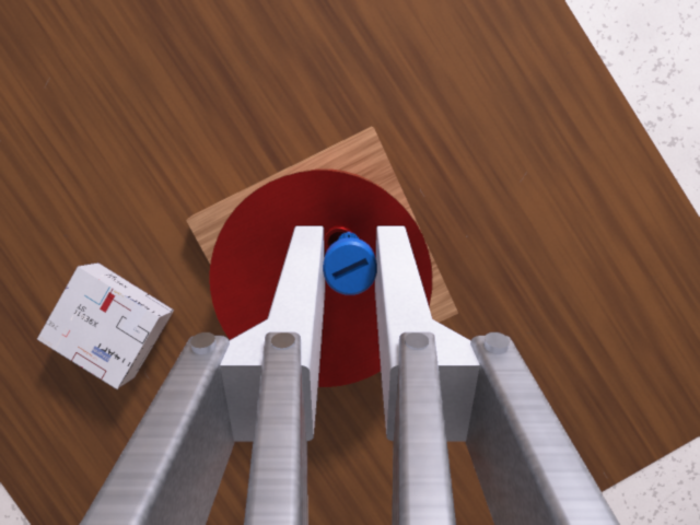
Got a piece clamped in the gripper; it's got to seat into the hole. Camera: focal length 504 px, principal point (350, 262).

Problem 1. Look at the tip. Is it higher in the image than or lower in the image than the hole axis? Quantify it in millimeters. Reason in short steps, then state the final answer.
Tip at (348, 242), hole at (339, 243)
Gap along the axis ≈ 9.5 mm
Pushed straight in, it lands at (348, 238)
Its miss has a component of 4.1 px up in the image
Scale that way ≈ 2.59 px/mm
Offset = 4.1 / 2.59 = 1.6 mm
Answer: higher, 1.6 mm
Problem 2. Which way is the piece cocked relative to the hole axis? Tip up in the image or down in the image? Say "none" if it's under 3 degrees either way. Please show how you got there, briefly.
Tip at (348, 242)
30 mm back along its center line: (349, 258)
If it were straight, that would be at (348, 258)
The difference has a component of 0.3 px up in the image
At about 3.22 px/mm, that's 0.3 / 3.22 = 0.1 mm
Its tail end leans asin(0.1 / 30) = 0° that way
Answer: none
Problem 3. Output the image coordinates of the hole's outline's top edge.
(339, 231)
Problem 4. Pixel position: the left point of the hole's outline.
(327, 243)
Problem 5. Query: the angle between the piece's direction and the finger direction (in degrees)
20 degrees
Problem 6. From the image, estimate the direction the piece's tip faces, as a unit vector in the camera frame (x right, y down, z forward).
[-0.01, -0.20, 0.98]
